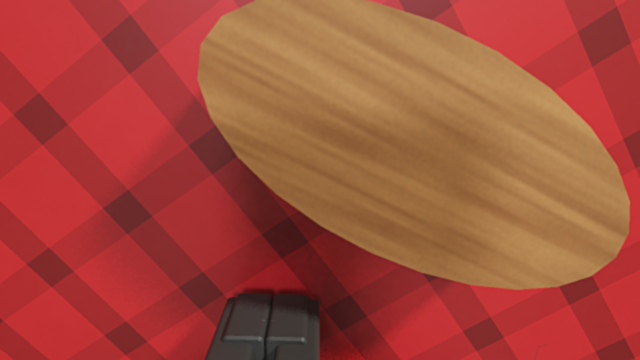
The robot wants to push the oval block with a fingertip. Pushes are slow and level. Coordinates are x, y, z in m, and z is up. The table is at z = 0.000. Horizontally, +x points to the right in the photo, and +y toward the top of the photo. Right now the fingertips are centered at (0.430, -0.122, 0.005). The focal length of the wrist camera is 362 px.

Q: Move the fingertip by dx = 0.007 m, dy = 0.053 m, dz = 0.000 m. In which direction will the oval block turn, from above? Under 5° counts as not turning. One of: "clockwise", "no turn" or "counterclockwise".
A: clockwise
